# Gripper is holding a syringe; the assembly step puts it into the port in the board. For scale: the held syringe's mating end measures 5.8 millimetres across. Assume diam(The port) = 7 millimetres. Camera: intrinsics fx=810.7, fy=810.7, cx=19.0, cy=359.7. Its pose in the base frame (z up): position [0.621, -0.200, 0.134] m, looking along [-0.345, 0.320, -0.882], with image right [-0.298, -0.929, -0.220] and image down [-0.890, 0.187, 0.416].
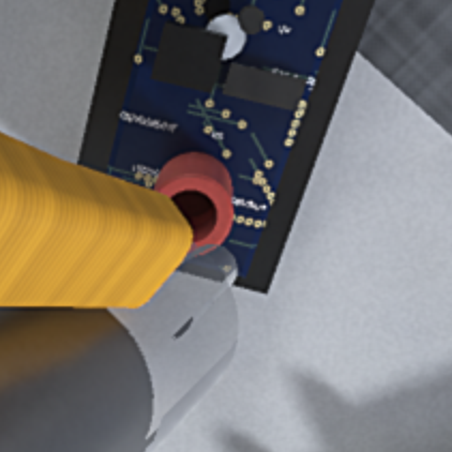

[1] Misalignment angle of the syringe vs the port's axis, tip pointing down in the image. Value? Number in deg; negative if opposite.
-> 2
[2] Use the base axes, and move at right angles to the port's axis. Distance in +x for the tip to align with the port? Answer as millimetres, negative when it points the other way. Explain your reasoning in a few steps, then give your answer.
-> Move right ≈ -2.9 mm, along [-0.31, -0.95, 0.00]
Move down in the image ≈ 2.4 mm, along [-0.95, 0.31, 0.00]
x: -2.9 × -0.31 + 2.4 × -0.95 = -1.4 mm
Answer: -1.4
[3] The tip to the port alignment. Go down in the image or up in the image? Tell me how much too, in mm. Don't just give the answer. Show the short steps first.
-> Tip at (213, 267), port at (189, 216)
Gap along the axis ≈ 27.2 mm
Pushed straight in, it lands at (215, 199)
Its miss has a component of 19.1 px up in the image
Scale that way ≈ 7.87 px/mm
Offset = 19.1 / 7.87 = 2.4 mm
Answer: down, 2.4 mm
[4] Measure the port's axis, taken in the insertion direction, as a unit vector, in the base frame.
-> [0.00, 0.00, -1.00]
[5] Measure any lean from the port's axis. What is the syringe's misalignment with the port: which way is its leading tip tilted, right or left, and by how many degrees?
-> Right, 19 degrees
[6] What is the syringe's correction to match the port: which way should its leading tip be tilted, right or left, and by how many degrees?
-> Left, 19 degrees
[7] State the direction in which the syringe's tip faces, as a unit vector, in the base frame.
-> [-0.12, -0.30, -0.95]
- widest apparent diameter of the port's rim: 56 px
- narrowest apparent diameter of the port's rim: 53 px
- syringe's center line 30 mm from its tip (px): (61, 381)
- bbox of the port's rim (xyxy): [161, 189, 217, 243]
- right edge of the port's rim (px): (217, 218)
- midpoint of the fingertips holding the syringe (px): (63, 366)
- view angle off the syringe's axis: 24 deg
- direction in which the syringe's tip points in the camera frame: [0.52, -0.34, 0.78]
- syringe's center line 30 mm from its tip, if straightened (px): (208, 419)
